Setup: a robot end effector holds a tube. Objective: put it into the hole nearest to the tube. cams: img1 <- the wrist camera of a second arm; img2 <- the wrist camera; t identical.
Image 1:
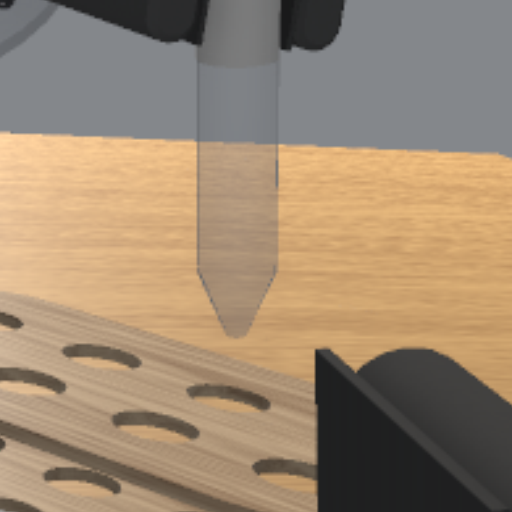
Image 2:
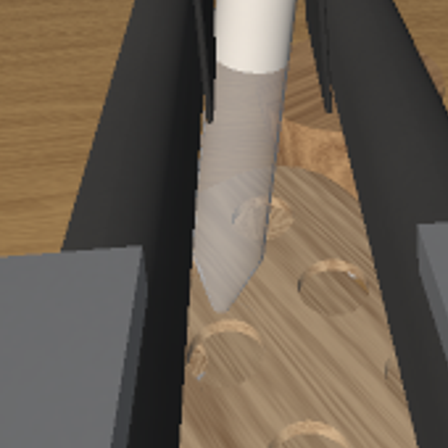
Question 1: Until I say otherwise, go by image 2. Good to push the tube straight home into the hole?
Not yet. Tilt the tube's top 11° to the left, pivoting on its bottom. Shift the tube 0.001 m away from the viewer. Then slide it straight in.

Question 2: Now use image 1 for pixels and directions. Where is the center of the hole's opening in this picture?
(228, 397)

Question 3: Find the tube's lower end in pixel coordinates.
(235, 334)

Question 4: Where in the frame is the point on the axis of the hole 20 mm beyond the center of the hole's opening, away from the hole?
(248, 285)

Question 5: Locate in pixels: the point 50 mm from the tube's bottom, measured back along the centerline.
(237, 46)

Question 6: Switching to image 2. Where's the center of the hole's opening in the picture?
(225, 351)

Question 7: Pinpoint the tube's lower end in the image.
(220, 305)

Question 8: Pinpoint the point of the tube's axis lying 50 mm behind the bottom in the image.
(251, 42)

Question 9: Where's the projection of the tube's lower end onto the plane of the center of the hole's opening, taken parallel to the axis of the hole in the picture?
(225, 356)

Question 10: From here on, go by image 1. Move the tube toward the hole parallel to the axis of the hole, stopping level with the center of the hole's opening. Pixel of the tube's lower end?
(225, 395)
